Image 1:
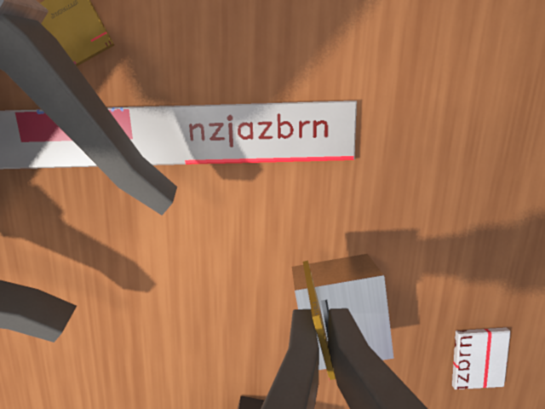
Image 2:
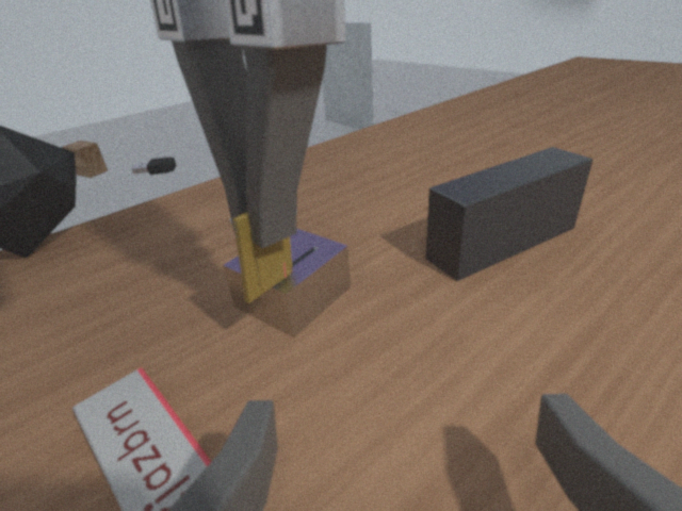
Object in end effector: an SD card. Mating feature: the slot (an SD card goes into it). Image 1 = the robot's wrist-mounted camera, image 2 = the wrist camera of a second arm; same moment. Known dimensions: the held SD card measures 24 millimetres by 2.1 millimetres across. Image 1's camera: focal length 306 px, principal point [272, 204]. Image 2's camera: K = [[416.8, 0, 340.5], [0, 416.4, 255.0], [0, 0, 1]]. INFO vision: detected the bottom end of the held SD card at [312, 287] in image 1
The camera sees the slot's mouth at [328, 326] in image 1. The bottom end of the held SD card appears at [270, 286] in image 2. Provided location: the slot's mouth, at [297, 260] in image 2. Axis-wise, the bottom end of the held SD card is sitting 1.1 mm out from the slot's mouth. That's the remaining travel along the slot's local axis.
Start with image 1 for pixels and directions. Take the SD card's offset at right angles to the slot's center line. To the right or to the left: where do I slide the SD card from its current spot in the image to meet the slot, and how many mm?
To the right, 2 mm
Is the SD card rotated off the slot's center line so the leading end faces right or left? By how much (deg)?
Right, 1 degree
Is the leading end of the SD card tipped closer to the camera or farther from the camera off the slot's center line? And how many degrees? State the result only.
Closer, 5 degrees
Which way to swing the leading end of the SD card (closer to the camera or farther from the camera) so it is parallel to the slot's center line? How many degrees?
Farther, 5 degrees
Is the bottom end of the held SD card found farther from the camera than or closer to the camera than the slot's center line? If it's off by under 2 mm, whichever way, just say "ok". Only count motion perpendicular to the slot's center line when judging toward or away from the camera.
Closer
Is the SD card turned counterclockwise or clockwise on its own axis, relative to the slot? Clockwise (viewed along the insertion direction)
Counterclockwise
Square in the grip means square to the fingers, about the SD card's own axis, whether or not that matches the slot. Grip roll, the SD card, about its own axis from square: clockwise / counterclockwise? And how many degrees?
Counterclockwise, 13 degrees
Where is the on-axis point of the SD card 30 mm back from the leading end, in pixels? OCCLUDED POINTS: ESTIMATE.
[323, 344]
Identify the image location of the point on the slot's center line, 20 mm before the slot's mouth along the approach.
[338, 362]
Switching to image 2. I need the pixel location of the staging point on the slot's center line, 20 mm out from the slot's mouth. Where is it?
[290, 217]
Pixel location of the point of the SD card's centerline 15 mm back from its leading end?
[266, 251]
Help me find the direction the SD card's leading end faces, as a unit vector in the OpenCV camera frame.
[0.00, 0.87, 0.50]
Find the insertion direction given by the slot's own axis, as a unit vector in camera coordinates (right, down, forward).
[0.07, 0.83, 0.55]
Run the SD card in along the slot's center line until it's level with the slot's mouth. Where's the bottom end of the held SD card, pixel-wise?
[270, 288]
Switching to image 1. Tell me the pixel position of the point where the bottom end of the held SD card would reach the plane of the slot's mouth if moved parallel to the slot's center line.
[311, 285]
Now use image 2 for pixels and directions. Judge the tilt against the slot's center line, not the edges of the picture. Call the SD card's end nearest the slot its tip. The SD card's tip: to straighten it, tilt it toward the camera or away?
Away, by 3°.
